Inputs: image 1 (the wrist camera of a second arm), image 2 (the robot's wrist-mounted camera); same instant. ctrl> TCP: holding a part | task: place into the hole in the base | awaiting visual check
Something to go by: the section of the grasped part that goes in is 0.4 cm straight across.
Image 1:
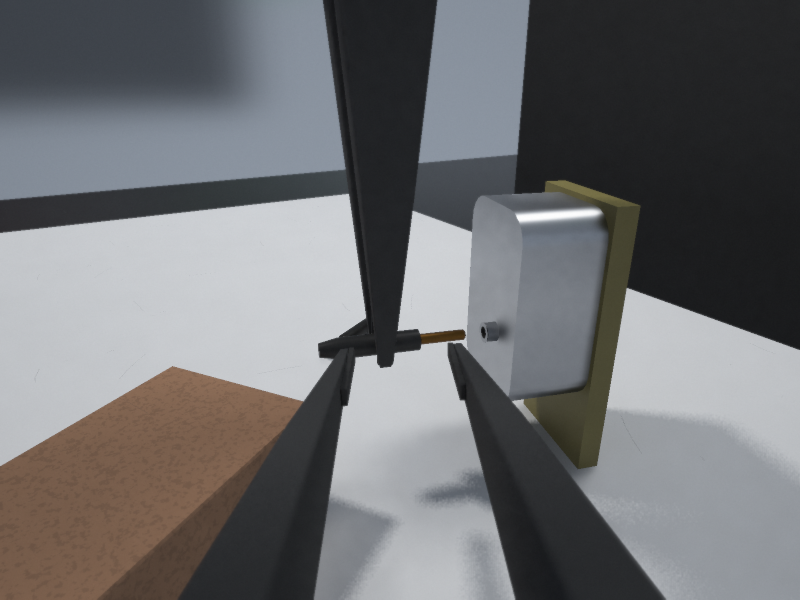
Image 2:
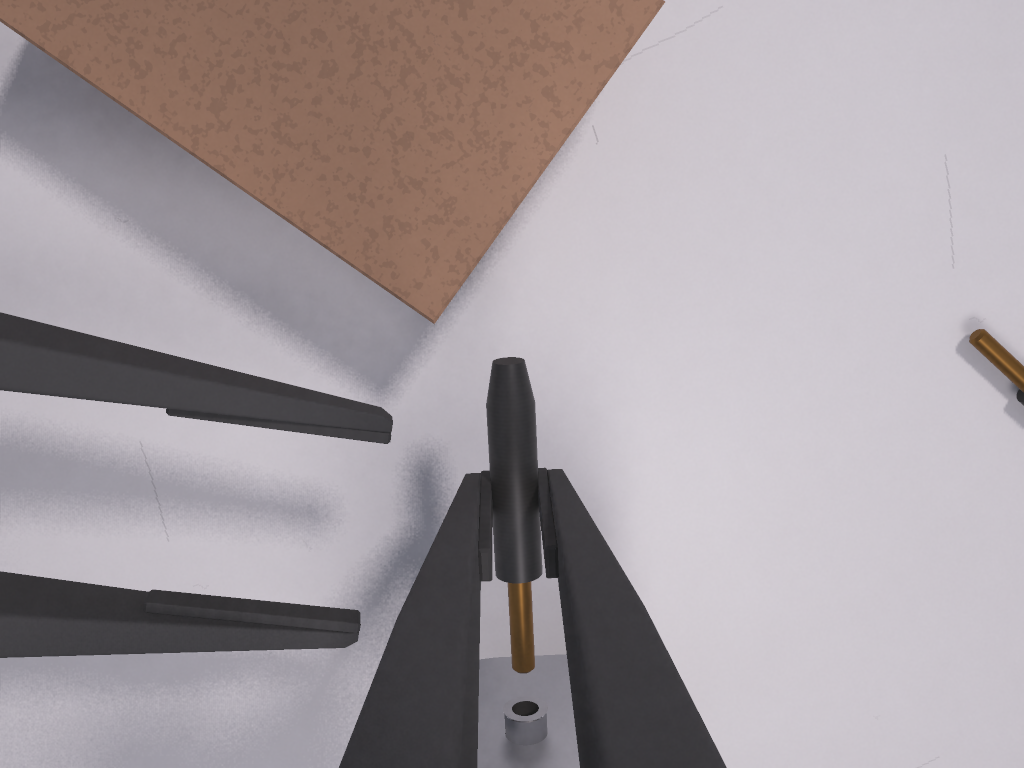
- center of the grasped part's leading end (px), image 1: x=464, y=334
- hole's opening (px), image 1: x=483, y=332
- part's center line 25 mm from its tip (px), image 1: x=399, y=341
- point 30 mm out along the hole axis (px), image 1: x=406, y=340
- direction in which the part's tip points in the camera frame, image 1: [0.97, -0.09, 0.23]
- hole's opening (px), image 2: x=525, y=708
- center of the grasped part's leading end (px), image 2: x=523, y=669
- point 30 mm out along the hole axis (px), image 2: x=518, y=548
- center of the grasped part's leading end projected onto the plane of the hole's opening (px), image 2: x=525, y=708
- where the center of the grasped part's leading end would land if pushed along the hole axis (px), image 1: x=483, y=332
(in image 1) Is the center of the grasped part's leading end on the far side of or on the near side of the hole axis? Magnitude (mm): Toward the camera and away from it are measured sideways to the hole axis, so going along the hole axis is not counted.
0.0 mm
